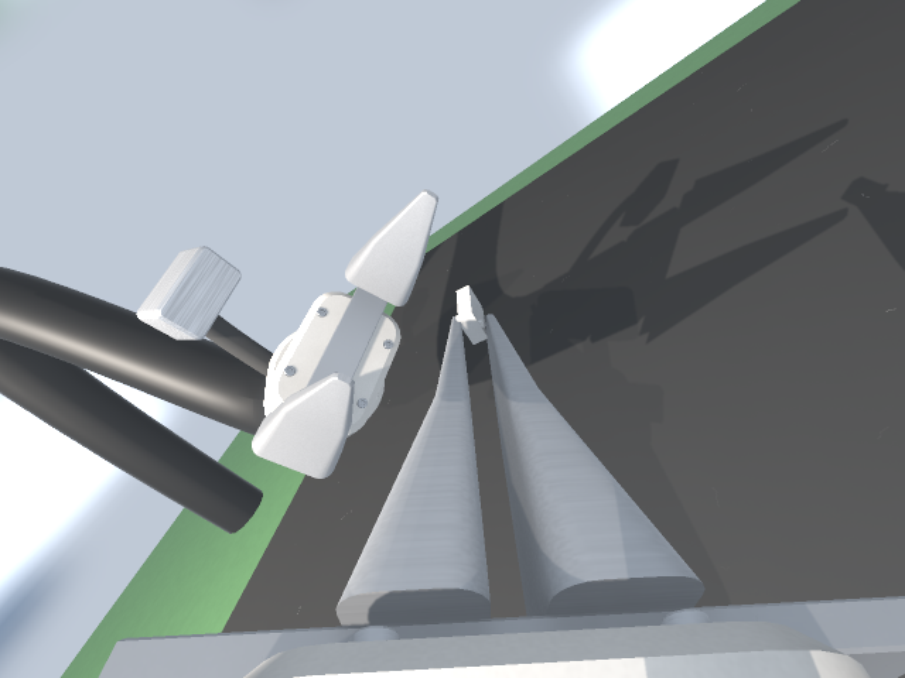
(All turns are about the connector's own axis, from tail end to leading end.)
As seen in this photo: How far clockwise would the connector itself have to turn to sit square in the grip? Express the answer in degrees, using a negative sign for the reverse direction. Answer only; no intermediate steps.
28

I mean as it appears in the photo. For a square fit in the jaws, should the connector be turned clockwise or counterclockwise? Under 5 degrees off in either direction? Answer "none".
Clockwise

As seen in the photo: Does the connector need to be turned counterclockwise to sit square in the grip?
No
